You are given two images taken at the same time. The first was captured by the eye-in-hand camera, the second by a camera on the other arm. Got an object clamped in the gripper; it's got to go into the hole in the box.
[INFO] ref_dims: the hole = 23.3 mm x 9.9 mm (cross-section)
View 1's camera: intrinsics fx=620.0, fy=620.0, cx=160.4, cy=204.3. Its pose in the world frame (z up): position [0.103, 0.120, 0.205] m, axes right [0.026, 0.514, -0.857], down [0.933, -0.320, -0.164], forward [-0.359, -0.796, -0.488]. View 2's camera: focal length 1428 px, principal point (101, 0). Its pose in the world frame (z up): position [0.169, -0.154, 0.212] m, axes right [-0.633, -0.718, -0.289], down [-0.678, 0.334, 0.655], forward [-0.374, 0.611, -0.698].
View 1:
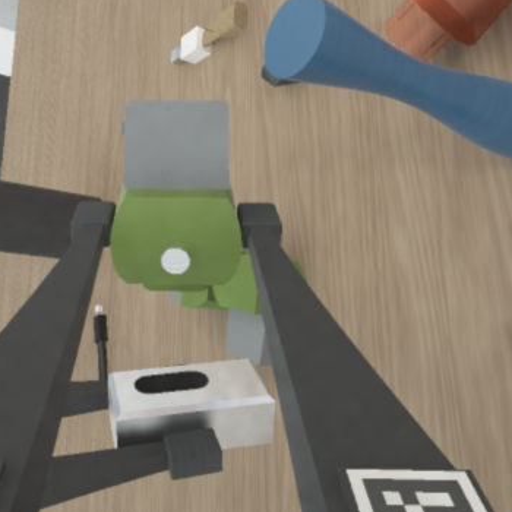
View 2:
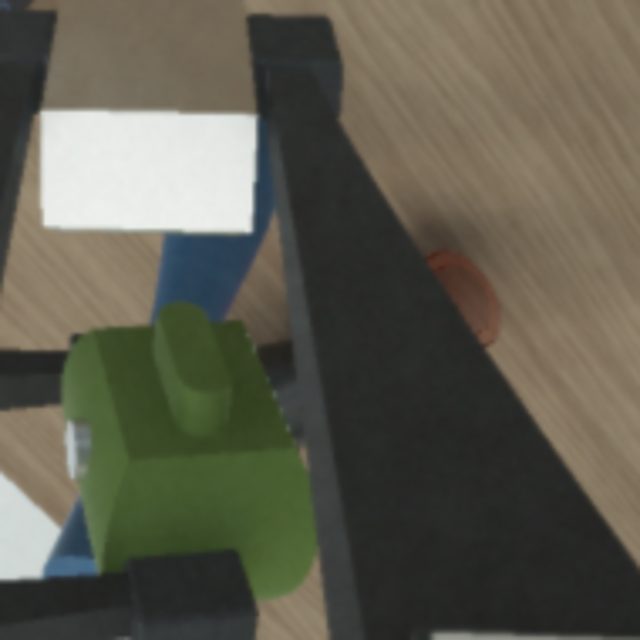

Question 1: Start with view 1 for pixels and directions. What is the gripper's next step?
Tilt the object's tail end 3° farther from the camera, pivoting on its leading end. Twist it 12° counterclockwise, as seen from its tail end. Shift the object 1.0 mm left and 4.9 mm closer to the camera. Then slide it straight in.
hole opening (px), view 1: (171, 382)
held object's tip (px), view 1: (175, 285)
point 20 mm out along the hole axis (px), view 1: (172, 324)
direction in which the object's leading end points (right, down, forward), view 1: [0.00, 0.93, 0.37]
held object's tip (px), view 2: (193, 345)
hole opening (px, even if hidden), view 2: (163, 155)
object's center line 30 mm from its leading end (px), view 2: (174, 519)
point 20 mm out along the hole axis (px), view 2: (160, 290)
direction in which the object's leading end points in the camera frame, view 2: [0.06, -0.91, -0.40]
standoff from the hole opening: 30.1 mm
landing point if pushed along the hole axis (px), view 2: (200, 147)
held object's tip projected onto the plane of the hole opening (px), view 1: (174, 372)
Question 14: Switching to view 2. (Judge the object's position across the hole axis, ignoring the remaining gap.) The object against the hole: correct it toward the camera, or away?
toward the camera
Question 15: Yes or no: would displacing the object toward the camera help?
Yes
